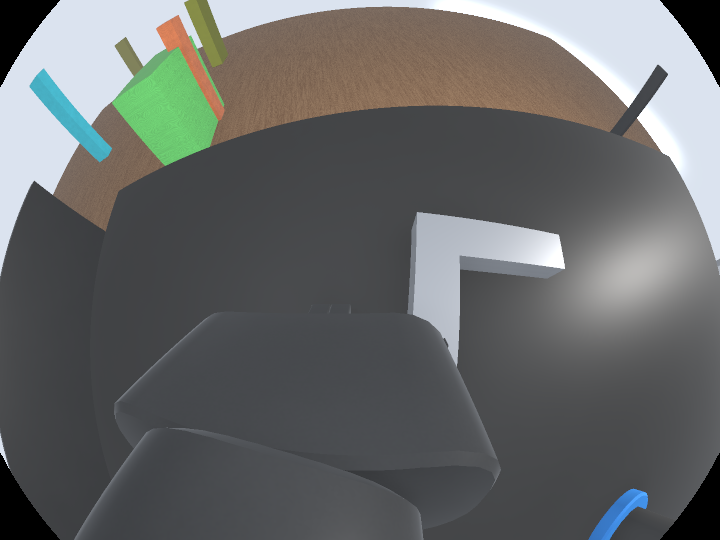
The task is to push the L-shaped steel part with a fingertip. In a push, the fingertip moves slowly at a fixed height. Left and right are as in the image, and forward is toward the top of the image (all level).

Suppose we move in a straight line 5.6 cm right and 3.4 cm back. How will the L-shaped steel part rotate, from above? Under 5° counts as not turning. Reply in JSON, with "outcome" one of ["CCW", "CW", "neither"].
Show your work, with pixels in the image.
The push goes from [331, 309] to [428, 365].
In the image, it goes mostly right.
The center of mass is at [468, 286].
The push's line passes below the center of mass.
Pushing right, below the center of mass, turns it counterclockwise.
Answer: {"outcome": "CCW"}
